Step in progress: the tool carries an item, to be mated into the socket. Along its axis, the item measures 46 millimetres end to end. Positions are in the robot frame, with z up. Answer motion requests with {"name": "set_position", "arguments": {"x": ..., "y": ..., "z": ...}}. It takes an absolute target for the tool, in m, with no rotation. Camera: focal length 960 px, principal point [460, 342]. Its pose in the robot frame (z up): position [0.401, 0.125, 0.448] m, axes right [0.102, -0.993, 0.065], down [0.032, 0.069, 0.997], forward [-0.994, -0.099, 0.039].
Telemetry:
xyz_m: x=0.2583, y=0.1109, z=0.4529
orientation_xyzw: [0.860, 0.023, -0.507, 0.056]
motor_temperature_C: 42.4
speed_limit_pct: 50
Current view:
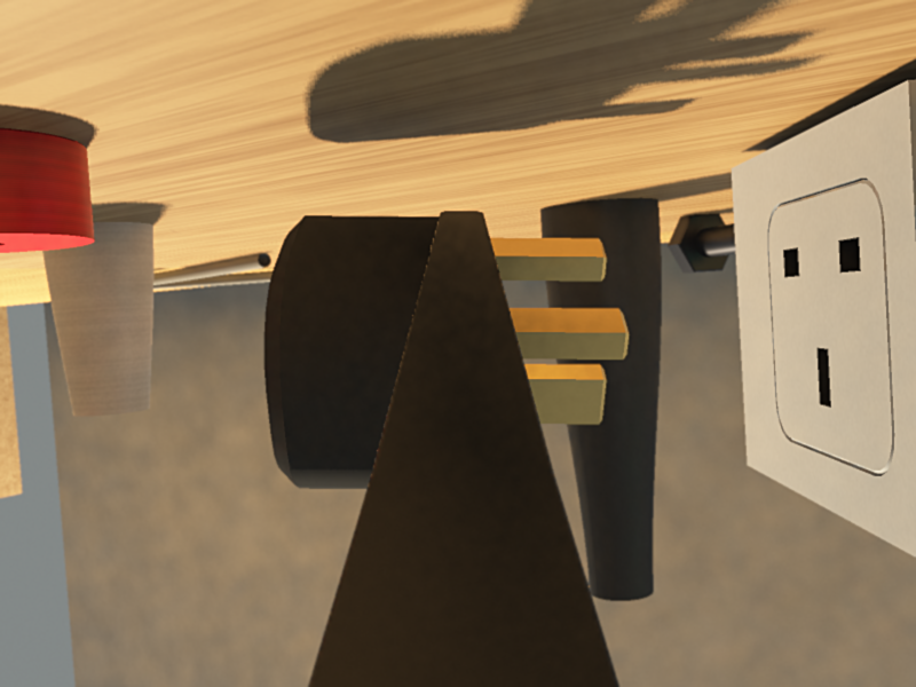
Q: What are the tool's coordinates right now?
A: x=0.2583, y=0.1109, z=0.4529

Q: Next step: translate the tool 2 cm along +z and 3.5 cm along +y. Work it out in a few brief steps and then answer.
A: Now at x=0.2583, y=0.1109, z=0.4529
Move by x=0.0000, y=0.0350, z=0.0200
x: 0.2583 + 0.0000 = 0.2583
y: 0.1109 + 0.0350 = 0.1459
z: 0.4529 + 0.0200 = 0.4729
Answer: {"name": "set_position", "arguments": {"x": 0.2583, "y": 0.1459, "z": 0.4729}}

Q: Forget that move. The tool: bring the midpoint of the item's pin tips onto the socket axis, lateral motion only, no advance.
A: {"name": "set_position", "arguments": {"x": 0.2597, "y": 0.1110, "z": 0.4510}}

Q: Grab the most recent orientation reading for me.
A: [0.860, 0.023, -0.507, 0.056]
